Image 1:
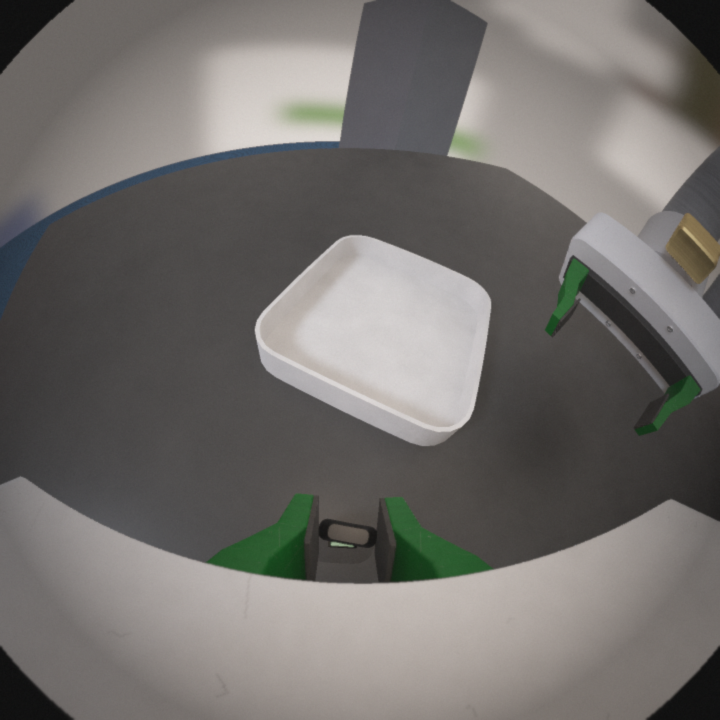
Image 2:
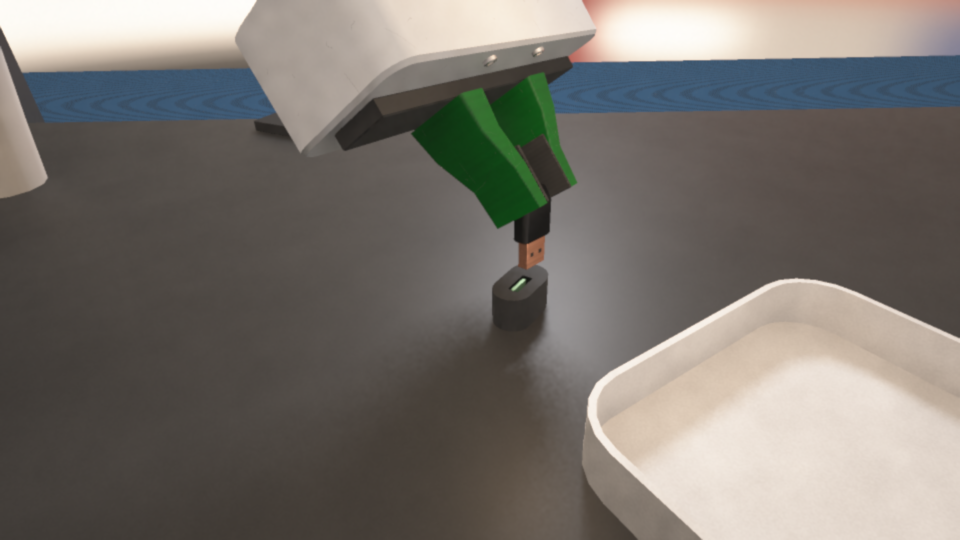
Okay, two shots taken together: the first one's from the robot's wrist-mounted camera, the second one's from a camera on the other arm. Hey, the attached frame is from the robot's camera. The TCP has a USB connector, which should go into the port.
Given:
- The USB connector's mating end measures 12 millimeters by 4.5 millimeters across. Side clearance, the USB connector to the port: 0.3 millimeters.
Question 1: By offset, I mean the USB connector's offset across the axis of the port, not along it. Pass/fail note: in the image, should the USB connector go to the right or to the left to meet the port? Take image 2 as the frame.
To the left
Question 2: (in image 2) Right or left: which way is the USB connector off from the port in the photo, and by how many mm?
Right, 4.3 mm
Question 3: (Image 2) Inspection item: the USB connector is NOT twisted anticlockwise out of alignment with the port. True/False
True
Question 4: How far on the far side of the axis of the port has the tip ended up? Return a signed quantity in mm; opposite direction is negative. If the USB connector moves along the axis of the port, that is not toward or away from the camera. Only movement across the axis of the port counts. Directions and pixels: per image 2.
-2.3
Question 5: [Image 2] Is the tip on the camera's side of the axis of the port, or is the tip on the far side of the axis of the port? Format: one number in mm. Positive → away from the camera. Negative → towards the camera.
-2.3
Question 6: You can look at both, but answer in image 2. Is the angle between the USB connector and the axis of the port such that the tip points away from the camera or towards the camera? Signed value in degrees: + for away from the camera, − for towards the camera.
-6
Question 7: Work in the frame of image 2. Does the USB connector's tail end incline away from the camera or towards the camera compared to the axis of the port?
Away
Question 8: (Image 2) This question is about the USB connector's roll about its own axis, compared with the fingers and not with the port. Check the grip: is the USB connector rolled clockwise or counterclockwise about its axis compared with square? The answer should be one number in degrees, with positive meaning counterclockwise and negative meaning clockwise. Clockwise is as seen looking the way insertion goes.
-9
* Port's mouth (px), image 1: (342, 542)
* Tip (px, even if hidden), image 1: (346, 531)
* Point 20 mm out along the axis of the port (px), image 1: (348, 543)
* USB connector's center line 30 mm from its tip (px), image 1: (348, 534)
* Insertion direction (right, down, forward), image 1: [-0.15, 0.57, 0.80]
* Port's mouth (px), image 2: (520, 283)
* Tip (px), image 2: (531, 263)
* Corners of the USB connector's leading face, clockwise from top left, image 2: (517, 266), (535, 257), (544, 260), (526, 270)
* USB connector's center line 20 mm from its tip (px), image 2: (532, 218)
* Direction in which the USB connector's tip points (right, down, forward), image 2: [0.01, 0.89, 0.46]
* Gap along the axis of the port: 11.6 mm
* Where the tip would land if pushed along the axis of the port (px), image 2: (530, 286)
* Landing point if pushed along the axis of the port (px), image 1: (343, 531)
